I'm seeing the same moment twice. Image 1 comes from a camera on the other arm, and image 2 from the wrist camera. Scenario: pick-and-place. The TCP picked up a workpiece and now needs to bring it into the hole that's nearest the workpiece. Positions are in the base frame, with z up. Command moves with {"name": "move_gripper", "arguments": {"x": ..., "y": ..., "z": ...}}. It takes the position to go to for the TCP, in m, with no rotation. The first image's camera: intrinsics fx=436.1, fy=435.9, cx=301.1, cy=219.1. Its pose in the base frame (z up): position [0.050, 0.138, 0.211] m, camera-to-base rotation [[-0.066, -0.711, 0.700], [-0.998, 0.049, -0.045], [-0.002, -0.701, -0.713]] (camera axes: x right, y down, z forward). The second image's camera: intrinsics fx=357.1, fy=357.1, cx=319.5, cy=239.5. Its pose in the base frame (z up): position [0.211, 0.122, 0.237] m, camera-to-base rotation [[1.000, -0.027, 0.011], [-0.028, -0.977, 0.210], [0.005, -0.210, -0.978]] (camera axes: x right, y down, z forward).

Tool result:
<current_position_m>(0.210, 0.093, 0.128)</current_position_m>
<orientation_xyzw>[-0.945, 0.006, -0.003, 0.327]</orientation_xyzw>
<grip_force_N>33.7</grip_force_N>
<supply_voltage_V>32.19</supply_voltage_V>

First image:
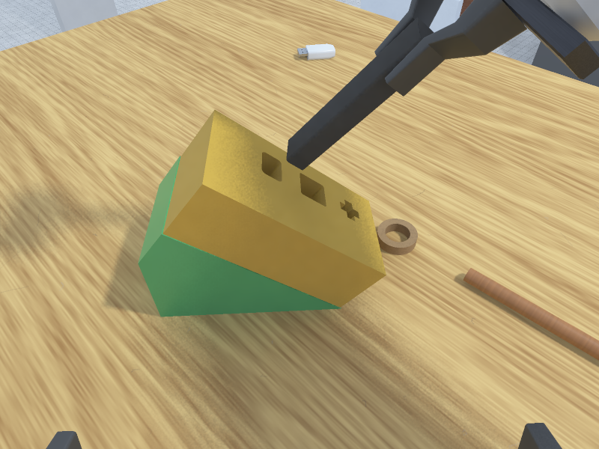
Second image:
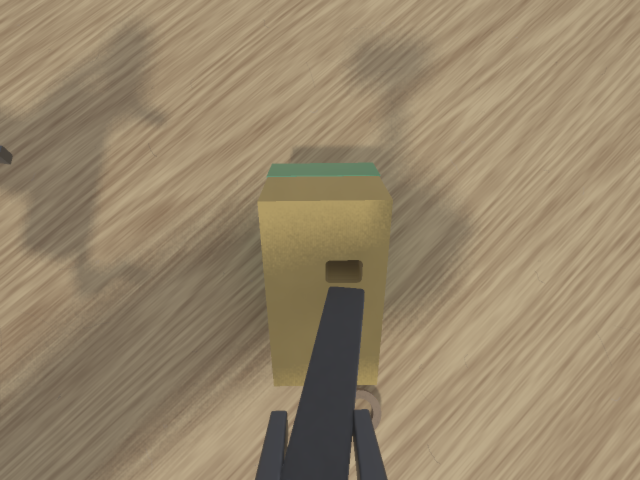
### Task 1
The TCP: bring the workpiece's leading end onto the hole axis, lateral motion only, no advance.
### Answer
{"name": "move_gripper", "arguments": {"x": 0.210, "y": 0.097, "z": 0.131}}
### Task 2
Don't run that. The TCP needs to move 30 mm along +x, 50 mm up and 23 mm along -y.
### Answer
{"name": "move_gripper", "arguments": {"x": 0.240, "y": 0.070, "z": 0.178}}
